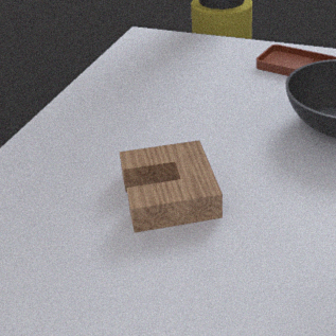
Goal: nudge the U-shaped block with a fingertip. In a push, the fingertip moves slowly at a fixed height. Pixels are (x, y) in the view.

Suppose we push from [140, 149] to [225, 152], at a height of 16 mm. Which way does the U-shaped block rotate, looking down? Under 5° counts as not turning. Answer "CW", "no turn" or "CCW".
CW
